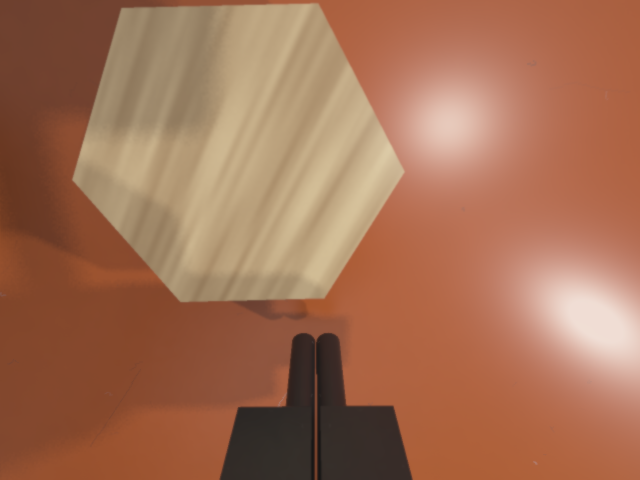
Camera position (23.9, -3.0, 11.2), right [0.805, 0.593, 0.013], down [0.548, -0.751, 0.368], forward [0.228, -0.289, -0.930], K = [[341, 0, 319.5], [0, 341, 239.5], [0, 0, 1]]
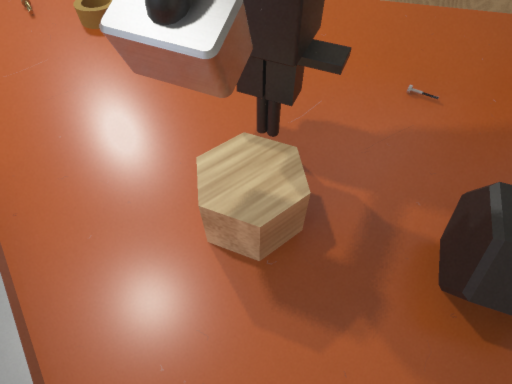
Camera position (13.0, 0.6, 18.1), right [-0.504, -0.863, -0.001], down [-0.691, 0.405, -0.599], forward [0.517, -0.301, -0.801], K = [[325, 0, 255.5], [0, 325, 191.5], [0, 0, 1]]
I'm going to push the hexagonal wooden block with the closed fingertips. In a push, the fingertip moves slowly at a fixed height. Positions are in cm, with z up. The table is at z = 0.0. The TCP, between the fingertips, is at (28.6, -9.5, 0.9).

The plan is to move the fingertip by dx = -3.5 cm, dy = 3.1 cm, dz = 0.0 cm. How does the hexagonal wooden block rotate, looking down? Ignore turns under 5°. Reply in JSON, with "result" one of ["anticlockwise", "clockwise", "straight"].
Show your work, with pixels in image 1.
The push goes from (315, 341) to (283, 222).
In image 1, it goes mostly up.
The center of mass is at (254, 161). Projected to the push's height, it's at (260, 155).
The push's line passes through the center of mass.
Pushing up, through the center of mass, slides it with almost no turn.
Answer: {"result": "straight"}
